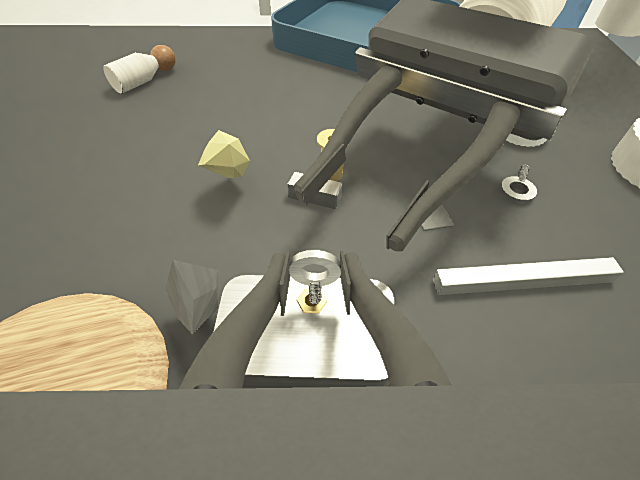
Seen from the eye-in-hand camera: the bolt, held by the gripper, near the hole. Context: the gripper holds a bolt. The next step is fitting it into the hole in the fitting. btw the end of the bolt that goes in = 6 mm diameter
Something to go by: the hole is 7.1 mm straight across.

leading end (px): (315, 298)
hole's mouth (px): (311, 299)
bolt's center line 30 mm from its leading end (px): (315, 260)
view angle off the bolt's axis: 30 deg
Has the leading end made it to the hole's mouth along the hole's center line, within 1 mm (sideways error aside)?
yes
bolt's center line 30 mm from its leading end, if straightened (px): (315, 260)
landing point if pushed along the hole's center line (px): (315, 299)
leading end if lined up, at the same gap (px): (311, 299)
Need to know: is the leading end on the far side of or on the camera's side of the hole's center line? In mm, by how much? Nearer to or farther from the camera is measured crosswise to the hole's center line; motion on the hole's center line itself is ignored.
far side, 0.4 mm
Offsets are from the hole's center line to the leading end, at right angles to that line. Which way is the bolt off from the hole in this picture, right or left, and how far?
Right, 1.6 mm
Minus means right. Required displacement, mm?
1.6 mm
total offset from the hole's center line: 1.7 mm
